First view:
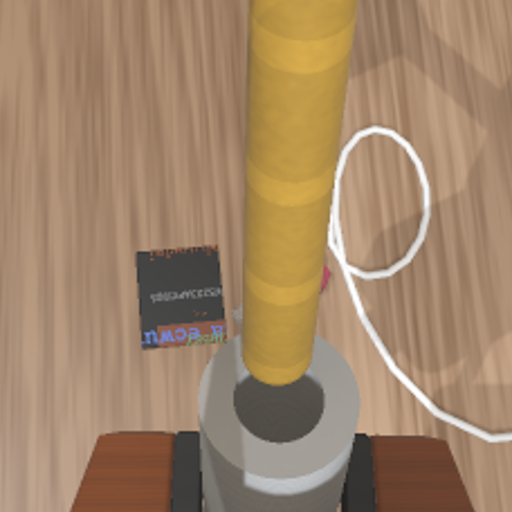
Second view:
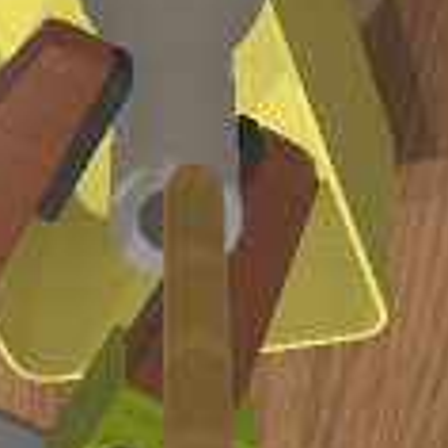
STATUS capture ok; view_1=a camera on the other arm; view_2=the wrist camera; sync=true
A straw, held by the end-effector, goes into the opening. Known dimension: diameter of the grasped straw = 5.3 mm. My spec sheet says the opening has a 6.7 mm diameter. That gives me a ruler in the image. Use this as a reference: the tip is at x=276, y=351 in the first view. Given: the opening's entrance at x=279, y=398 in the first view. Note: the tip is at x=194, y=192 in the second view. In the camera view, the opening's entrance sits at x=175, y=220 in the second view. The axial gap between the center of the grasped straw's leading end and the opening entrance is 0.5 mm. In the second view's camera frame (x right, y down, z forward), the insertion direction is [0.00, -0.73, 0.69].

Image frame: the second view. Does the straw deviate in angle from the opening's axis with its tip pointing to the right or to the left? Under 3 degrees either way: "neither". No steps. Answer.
neither
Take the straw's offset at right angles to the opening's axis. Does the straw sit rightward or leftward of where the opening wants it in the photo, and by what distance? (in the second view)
Rightward, 2 mm
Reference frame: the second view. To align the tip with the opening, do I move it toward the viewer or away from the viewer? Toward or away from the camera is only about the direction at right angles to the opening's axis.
away
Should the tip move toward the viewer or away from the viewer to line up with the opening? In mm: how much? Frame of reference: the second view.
away, 3 mm
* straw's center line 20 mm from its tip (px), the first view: x=287, y=203
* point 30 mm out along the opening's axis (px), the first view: x=299, y=156
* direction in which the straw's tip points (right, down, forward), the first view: [-0.01, 0.63, 0.78]
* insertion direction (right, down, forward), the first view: [-0.01, 0.63, 0.78]
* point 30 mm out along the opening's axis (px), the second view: x=177, y=436
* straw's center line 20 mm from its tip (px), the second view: x=196, y=329
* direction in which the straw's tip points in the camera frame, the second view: [0.00, -0.73, 0.68]
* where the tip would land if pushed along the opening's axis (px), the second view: x=193, y=189
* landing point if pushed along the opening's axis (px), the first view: x=276, y=354
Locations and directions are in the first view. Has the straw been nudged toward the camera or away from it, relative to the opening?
Away from it
